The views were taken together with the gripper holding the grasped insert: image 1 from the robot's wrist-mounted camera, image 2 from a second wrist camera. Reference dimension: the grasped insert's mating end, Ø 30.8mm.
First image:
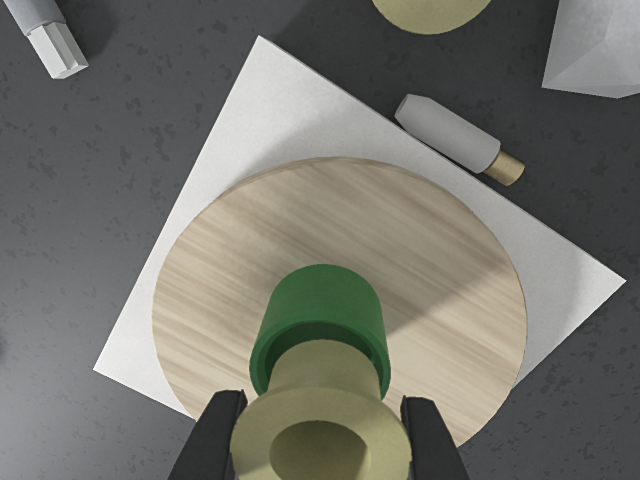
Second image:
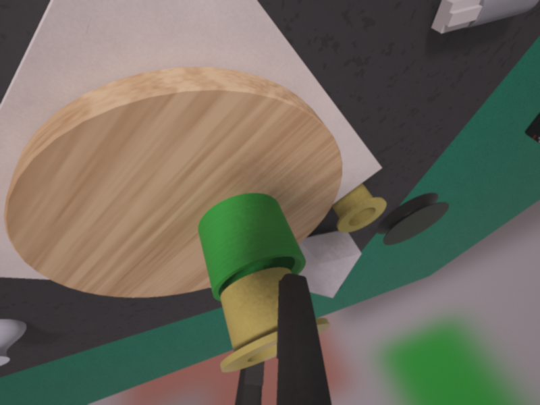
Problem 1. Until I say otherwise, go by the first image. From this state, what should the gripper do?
Move the grasped insert 1.7 mm to the left and 2.1 mm toward the viewer. Then push it straight in.
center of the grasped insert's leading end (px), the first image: (324, 384)
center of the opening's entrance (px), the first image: (319, 374)
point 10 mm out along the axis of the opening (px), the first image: (317, 399)
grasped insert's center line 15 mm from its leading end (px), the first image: (321, 426)
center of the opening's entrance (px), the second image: (261, 279)
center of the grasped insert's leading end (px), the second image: (257, 286)
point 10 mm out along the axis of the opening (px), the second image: (269, 302)
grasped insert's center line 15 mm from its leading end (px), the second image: (269, 322)
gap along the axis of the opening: 1.8 mm
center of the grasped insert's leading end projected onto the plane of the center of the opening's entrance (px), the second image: (255, 282)
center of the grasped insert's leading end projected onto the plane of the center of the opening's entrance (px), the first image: (324, 380)
